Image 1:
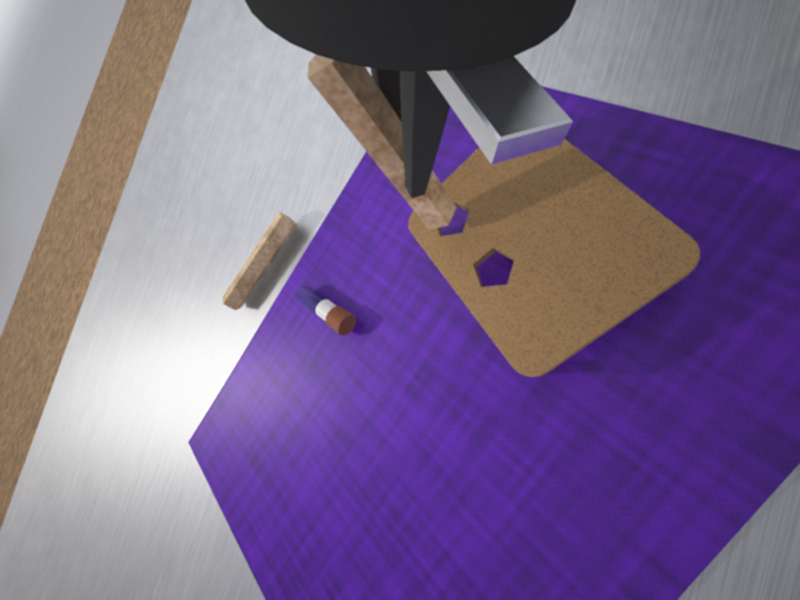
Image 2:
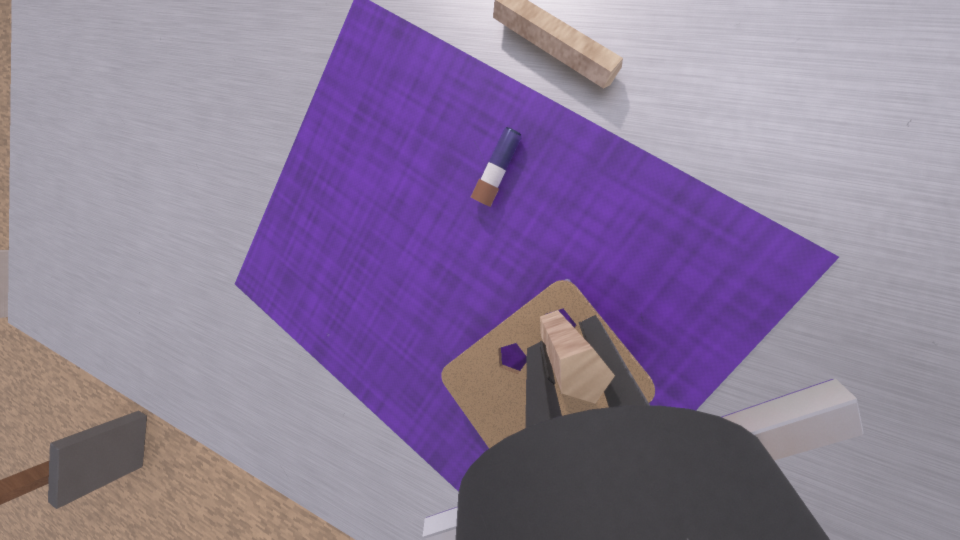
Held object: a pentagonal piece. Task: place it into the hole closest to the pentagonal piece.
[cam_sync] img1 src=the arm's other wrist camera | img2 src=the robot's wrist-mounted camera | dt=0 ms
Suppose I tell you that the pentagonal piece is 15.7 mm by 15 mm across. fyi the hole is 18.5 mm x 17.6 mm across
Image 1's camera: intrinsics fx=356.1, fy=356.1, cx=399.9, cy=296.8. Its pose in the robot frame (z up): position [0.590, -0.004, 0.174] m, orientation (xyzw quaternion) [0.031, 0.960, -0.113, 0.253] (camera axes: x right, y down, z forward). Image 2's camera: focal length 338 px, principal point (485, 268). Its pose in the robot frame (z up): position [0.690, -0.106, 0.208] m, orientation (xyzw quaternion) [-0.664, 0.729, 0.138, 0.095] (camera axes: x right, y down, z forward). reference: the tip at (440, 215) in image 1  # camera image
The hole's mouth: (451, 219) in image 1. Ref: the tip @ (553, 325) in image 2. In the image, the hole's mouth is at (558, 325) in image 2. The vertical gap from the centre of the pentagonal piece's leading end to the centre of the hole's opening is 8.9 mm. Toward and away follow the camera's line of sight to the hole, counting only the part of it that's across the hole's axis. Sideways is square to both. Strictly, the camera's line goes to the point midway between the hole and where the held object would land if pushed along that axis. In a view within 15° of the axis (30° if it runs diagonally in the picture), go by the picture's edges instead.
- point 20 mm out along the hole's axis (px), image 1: (434, 201)
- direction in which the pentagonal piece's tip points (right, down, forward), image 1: [0.52, 0.43, 0.74]
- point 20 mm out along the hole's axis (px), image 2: (553, 334)
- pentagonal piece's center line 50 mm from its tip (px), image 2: (568, 349)
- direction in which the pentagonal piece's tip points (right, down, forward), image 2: [0.09, -0.01, 1.00]
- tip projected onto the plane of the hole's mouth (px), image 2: (555, 321)
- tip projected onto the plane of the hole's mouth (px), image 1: (447, 222)
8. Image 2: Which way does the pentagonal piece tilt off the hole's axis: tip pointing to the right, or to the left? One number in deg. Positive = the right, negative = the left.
-11
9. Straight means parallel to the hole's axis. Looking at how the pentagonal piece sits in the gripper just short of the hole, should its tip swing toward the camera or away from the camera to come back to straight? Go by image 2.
Its tip should swing 9° toward the camera.
